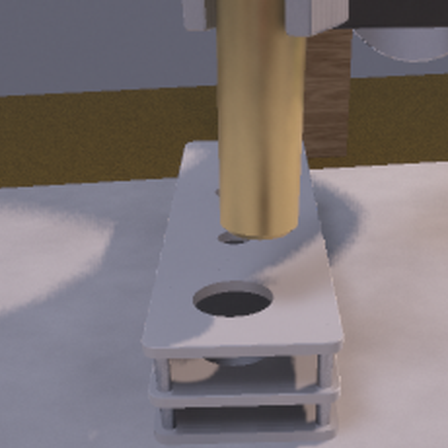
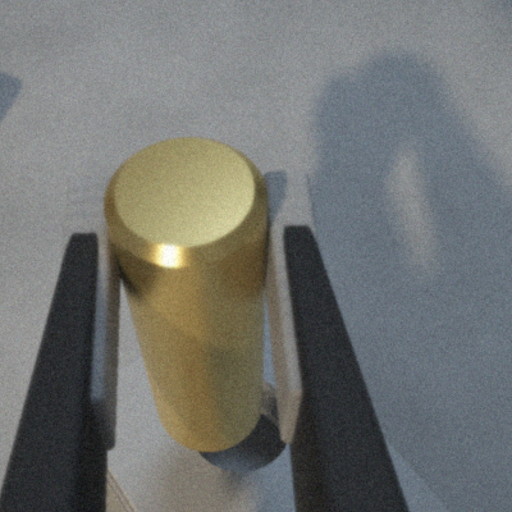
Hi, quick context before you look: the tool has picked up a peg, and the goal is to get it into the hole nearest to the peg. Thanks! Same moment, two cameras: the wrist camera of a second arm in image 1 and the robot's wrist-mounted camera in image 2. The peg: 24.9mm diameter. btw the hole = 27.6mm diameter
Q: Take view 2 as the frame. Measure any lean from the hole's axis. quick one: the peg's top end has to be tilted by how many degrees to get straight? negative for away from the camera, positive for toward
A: -2°

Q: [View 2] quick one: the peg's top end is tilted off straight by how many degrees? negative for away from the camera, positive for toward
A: +2°

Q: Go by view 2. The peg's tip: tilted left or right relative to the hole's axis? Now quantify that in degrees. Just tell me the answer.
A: right, 1°

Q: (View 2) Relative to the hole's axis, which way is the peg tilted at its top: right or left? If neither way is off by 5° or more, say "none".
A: none

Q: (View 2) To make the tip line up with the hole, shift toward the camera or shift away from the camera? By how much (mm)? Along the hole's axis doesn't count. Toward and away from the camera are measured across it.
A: away, 6 mm

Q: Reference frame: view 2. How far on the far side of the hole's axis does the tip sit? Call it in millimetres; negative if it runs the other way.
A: -6
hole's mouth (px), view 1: (233, 298)
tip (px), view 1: (259, 227)
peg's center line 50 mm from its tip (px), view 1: (261, 50)
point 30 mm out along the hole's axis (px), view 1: (228, 210)
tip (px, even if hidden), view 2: (209, 403)
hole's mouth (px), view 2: (239, 421)
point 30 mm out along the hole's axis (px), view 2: (241, 369)
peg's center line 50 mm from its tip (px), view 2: (196, 294)
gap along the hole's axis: 24 mm
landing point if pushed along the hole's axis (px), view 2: (211, 442)
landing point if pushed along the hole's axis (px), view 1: (260, 296)

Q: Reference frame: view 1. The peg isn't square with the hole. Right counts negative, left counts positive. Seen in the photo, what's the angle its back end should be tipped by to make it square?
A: 2°

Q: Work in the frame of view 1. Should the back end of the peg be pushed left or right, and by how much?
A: Left, 2°

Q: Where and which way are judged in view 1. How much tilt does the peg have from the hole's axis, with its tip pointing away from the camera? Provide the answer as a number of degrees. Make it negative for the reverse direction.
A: 0

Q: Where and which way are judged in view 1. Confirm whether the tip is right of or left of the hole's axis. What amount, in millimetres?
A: right, 9 mm

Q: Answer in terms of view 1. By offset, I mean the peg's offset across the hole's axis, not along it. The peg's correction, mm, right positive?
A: -9 mm
